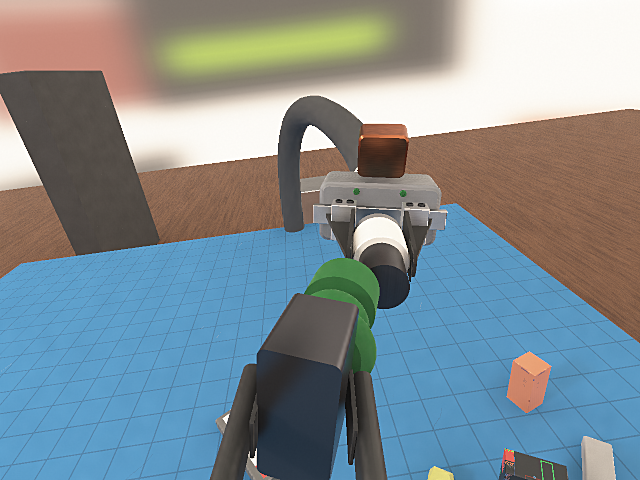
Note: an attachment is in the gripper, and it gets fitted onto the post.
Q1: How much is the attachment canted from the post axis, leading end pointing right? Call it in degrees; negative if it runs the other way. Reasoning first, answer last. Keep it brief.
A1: Leading end at (345,288)
50 mm back along its center line: (320,357)
If it were straight, that would be at (340,361)
The difference has a component of 20.3 px left
At about 2.87 px/mm, that's 20.3 / 2.87 = 7.1 mm
Its tail end leans asin(7.1 / 50) = 8° that way, so its leading end points right
Final answer: 8
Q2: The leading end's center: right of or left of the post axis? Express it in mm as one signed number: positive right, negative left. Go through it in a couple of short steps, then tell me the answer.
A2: Leading end at (345,288), post at (384,287)
Gap along the axis ≈ 2.4 mm
Pushed straight on, it lands at (345,286)
Its miss has a component of 38.2 px left
Scale that way ≈ 2.1 px/mm
Offset = 38.2 / 2.1 = 18.2 mm
Final answer: -18.2
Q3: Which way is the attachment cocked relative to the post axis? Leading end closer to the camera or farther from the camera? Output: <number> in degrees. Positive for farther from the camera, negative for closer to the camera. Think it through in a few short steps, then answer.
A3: Leading end at (345,288)
50 mm back along its center line: (320,357)
If it were straight, that would be at (340,361)
The difference has a component of 2.6 px closer to the camera
At about 2.32 px/mm, that's 2.6 / 2.32 = 1.1 mm
Its tail end leans asin(1.1 / 50) = 1° that way, so its leading end points farther from the camera
Final answer: 1
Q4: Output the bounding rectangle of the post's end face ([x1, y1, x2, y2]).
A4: [358, 264, 409, 309]
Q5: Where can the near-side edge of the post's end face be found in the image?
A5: (383,264)
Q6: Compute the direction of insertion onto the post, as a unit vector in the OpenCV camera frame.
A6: [0.10, -0.38, 0.92]
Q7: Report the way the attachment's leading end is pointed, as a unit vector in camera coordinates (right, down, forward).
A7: [0.24, -0.35, 0.90]
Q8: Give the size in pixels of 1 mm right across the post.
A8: 2.1
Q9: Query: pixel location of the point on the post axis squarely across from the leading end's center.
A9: (384,290)
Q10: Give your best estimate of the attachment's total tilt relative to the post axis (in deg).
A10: 8 degrees
